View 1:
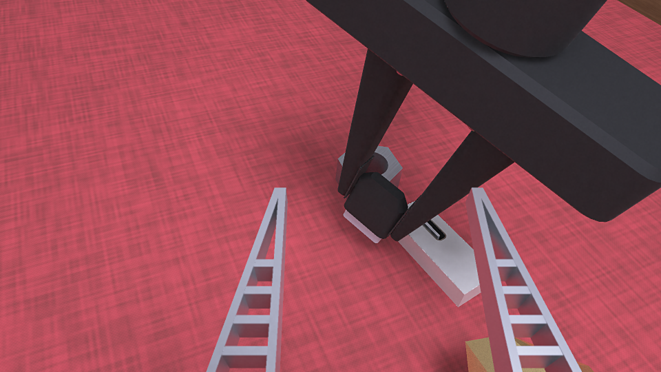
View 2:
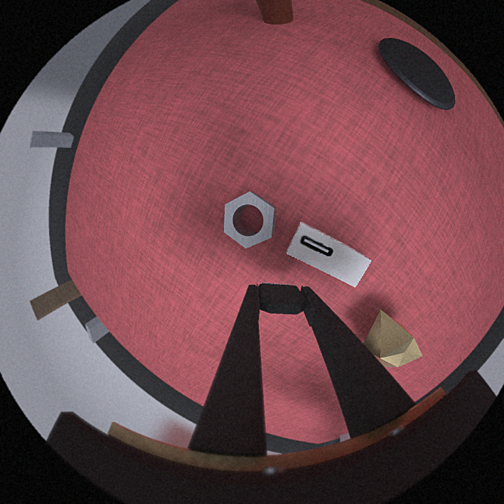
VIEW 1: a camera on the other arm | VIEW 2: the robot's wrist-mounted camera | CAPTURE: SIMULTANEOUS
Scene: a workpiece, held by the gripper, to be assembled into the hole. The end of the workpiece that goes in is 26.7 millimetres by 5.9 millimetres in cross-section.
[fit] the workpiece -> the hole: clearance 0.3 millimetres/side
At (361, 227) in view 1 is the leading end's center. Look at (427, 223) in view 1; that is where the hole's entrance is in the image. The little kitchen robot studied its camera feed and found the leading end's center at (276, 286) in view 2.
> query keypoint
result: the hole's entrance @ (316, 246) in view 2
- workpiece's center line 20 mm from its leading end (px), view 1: (374, 206)
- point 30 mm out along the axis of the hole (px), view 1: (438, 190)
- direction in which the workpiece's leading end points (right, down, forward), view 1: [-0.31, 0.64, 0.71]
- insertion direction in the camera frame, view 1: [-0.07, 0.69, 0.72]
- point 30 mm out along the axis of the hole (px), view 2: (321, 257)
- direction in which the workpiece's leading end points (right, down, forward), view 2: [0.01, -0.17, 0.99]
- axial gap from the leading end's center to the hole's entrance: 7.8 mm
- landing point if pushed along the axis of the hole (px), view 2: (278, 282)
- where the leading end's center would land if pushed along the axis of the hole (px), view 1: (360, 235)
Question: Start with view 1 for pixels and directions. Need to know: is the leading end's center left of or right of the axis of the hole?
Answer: left
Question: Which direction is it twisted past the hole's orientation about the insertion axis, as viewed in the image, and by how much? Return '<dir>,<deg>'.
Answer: counterclockwise,18
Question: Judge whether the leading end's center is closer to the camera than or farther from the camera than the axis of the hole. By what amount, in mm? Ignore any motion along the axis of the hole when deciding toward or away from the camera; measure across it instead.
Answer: 23.7 mm closer
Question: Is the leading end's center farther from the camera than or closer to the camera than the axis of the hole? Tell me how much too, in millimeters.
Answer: 23.7 mm closer
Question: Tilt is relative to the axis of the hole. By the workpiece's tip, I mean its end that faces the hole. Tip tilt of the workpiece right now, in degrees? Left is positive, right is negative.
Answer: +14°
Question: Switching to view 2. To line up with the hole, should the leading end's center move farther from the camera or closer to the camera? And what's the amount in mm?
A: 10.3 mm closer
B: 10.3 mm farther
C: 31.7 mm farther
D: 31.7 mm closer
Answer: D
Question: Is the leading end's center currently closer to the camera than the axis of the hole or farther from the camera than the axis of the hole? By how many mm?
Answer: 31.7 mm farther
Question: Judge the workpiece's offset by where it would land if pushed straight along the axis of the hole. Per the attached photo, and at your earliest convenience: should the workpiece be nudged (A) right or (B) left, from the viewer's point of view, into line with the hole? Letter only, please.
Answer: A
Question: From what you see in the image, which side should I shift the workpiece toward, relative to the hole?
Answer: The right
